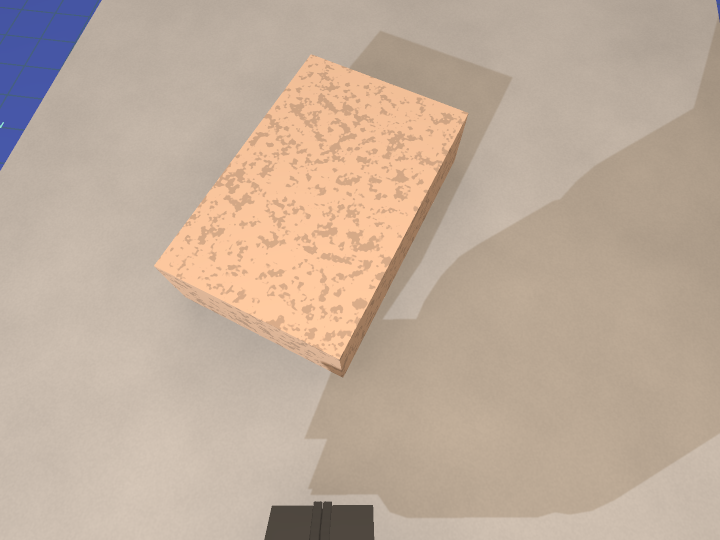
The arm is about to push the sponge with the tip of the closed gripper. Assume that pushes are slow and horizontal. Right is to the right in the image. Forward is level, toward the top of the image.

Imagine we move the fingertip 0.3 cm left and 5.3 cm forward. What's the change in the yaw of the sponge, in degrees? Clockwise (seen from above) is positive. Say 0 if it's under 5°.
0

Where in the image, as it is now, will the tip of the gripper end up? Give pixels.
[318, 317]
